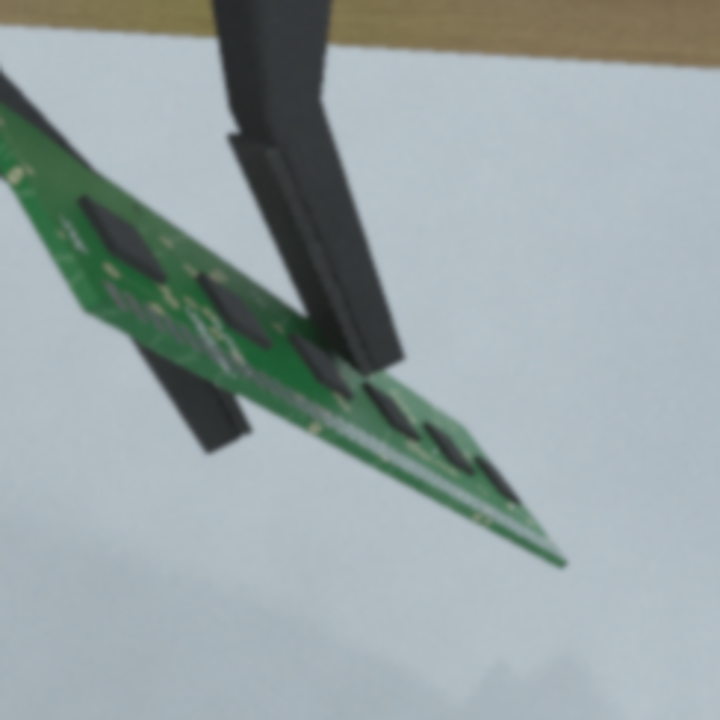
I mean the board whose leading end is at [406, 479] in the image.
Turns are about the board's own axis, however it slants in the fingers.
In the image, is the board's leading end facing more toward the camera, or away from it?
Toward
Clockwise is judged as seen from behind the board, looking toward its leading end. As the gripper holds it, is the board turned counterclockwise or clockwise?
Clockwise
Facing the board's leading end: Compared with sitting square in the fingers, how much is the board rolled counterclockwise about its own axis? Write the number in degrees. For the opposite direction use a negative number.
+27
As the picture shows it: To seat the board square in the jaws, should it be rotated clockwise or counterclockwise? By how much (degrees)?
27° clockwise
